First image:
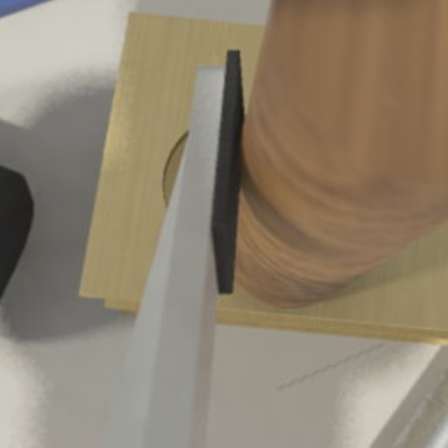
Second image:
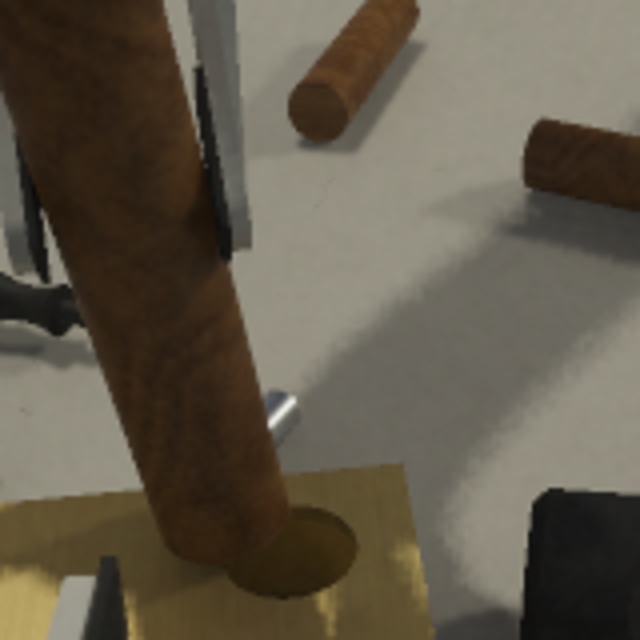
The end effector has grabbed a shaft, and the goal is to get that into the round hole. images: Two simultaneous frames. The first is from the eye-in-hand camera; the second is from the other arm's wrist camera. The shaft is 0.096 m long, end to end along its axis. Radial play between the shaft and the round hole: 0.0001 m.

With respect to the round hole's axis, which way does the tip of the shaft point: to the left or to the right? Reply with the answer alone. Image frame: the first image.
Left
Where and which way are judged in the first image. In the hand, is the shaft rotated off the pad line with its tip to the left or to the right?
Left
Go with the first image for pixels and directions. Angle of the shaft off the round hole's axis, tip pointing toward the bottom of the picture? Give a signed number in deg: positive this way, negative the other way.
0
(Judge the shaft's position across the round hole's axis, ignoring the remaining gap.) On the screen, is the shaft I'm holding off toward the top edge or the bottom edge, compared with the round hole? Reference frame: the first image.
bottom
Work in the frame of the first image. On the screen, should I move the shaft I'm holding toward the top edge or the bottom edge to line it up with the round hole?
top
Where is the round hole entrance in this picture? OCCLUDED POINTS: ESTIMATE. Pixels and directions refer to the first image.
(232, 180)
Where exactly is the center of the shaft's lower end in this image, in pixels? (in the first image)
(292, 235)
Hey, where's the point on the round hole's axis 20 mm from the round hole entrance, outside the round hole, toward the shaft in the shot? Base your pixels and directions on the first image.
(226, 152)
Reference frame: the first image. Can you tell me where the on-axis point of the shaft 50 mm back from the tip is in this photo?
(339, 167)
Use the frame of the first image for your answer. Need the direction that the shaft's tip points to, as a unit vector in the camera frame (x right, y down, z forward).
[-0.16, 0.34, 0.93]
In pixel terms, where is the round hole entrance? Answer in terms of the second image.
(289, 550)
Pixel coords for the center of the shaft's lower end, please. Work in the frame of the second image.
(224, 517)
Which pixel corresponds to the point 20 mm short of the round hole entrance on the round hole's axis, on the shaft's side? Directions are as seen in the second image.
(276, 451)
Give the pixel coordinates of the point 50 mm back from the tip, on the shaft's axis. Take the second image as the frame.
(141, 242)
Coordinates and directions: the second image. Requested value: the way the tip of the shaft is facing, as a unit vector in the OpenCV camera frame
[0.12, 0.73, 0.68]
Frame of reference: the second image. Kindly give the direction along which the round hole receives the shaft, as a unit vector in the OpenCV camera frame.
[0.04, 0.74, 0.67]
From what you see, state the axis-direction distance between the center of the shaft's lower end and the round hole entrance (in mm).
2 mm
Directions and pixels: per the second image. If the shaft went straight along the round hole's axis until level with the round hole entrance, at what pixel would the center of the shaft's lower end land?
(226, 524)
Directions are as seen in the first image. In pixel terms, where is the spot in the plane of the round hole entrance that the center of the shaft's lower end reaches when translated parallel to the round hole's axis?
(292, 236)
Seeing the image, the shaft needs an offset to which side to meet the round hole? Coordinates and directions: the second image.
The right
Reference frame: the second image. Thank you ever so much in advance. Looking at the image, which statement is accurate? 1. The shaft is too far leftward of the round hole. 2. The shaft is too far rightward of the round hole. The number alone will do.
1
